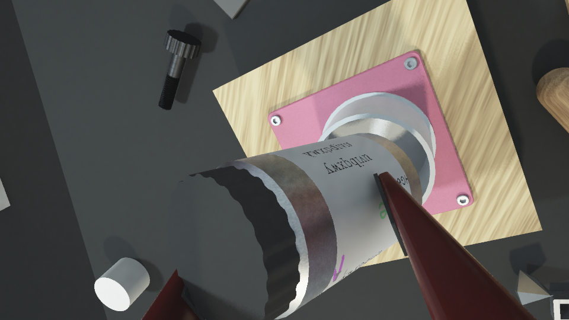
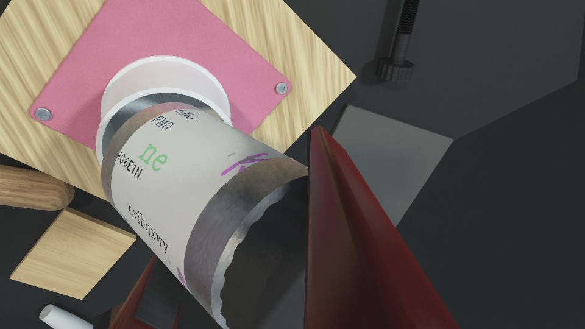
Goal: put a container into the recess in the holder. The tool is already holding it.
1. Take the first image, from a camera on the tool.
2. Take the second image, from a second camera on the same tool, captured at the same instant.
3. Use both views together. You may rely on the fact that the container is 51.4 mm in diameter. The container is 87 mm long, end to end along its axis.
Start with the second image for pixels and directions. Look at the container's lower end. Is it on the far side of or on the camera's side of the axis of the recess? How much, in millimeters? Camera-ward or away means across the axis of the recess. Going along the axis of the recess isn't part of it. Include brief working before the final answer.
The second image: leading end at [165, 162], recess at [170, 150]
The first image: leading end at [369, 188], recess at [370, 172]
Let g be the gap along the axis, d the offset away from the second image's camera, and s the offset to the right in the second image
s ≈ -2.1 mm
In the second image it looks 4.6 mm out along the axis: 0.5 g + 0.86 d + 0.01 s = 4.6
In the first image it looks 7.3 mm out along the axis: 0.42 g - 0.86 d - 0.31 s = 7.3
Solving: g = 12.2 mm, d = -1.7 mm
Answer: camera's side, 1.7 mm

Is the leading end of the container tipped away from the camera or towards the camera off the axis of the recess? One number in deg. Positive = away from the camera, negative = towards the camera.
6

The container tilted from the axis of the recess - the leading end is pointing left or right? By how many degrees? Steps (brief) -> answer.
Leading end at [165, 162]
50 mm back along its center line: [239, 219]
If it were straight, that would be at [166, 249]
The difference has a component of 74.0 px right
At about 3.26 px/mm, that's 74.0 / 3.26 = 22.7 mm
Its back end leans asin(22.7 / 50) = 27° that way, so its leading end points left
Answer: left, 27°
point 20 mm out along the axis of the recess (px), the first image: [365, 190]
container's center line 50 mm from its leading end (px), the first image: [295, 219]
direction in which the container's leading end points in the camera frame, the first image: [0.69, -0.17, 0.70]
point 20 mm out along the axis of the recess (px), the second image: [171, 176]
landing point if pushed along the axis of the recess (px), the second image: [165, 147]
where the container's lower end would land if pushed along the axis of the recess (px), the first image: [371, 177]

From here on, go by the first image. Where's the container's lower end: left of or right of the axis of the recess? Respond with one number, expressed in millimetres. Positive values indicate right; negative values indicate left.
1.3

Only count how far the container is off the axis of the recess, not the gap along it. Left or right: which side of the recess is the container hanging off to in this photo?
right

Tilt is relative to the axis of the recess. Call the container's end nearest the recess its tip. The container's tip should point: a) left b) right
a

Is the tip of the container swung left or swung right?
It's swung right.
